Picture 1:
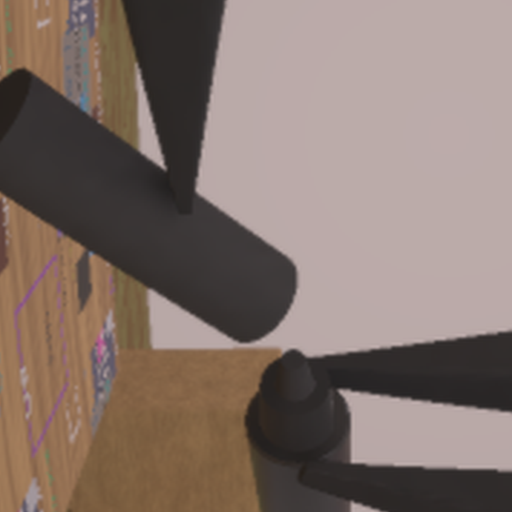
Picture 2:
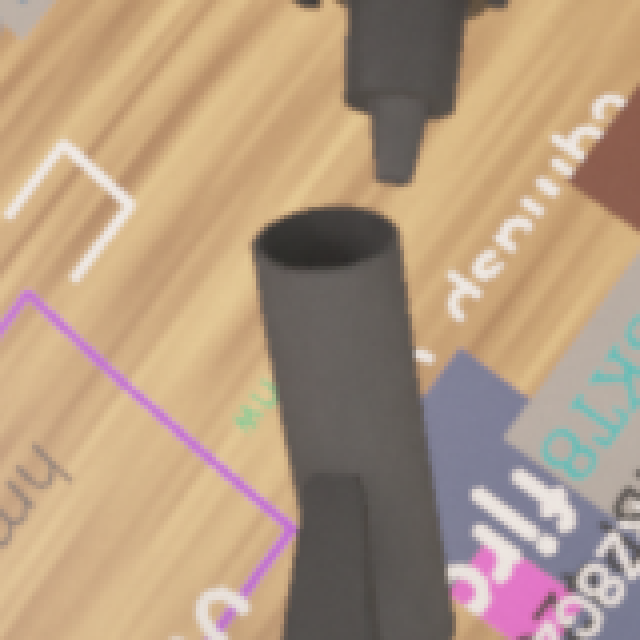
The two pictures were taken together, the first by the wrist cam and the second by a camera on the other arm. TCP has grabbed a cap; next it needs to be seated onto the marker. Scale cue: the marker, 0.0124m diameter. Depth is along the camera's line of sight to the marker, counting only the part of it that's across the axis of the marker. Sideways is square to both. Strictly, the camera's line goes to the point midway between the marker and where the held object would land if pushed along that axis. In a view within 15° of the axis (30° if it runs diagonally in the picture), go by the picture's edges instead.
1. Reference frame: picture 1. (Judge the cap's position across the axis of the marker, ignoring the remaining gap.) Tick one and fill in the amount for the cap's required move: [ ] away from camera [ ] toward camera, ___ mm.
Toward camera, 8.3 mm

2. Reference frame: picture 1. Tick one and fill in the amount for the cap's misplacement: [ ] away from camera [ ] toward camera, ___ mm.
Away from camera, 8.3 mm

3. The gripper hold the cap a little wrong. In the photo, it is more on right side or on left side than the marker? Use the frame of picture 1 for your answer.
Left side

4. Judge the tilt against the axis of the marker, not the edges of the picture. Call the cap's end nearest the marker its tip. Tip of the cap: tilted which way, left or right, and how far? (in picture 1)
39° to the right

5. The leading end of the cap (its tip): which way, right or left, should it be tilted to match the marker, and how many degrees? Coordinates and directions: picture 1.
Left, 39°

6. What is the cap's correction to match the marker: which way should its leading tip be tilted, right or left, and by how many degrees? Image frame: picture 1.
Left, 39 degrees
